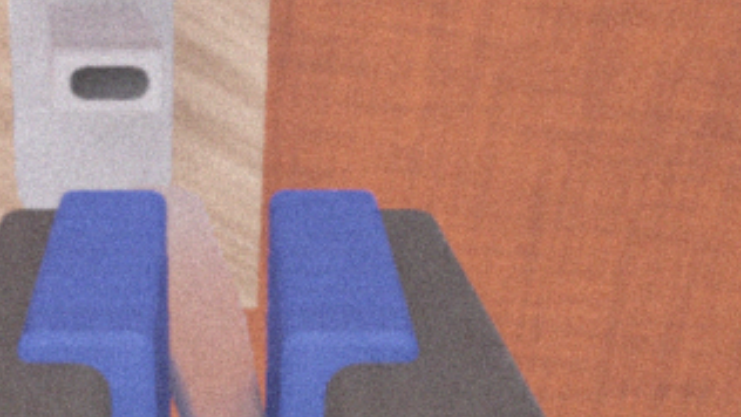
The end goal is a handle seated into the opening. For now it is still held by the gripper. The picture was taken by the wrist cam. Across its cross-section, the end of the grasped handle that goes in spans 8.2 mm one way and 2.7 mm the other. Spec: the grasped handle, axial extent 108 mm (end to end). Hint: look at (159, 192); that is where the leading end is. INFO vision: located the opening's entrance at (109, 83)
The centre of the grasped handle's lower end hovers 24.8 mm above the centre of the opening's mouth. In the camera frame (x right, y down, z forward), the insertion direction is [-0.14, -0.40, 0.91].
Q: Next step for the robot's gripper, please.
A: Twist the handle 6 degrees anticlockwise, as seen from its rear end. Shift the handle 3.2 mm to the left and 6.3 mm toward the top of the picture. Then guide it straight in.
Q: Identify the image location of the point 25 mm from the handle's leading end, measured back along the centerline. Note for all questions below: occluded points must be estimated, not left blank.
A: (179, 266)
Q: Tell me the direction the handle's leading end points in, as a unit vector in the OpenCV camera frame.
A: [-0.11, -0.37, 0.92]
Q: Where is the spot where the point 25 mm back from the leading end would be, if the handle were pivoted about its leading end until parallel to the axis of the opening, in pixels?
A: (189, 274)
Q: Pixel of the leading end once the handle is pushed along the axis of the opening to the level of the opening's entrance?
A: (137, 134)
